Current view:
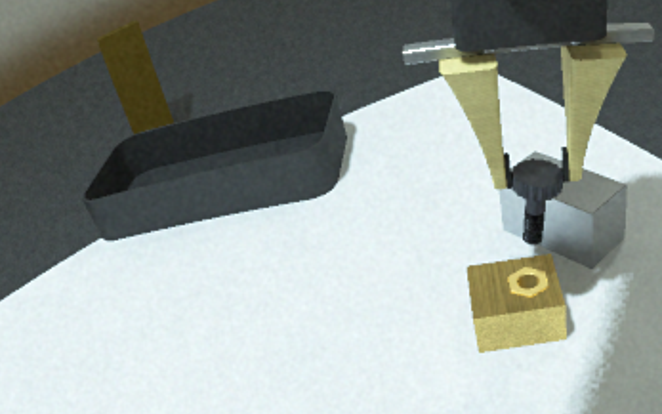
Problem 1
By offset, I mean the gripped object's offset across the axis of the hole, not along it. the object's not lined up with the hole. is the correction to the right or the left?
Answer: to the left
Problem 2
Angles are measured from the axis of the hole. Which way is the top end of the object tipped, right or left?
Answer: It's tipped right.
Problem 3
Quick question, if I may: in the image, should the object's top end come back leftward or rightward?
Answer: It should come back 7° leftward.
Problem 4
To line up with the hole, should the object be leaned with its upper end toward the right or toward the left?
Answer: Its upper end should be leaned toward the left.
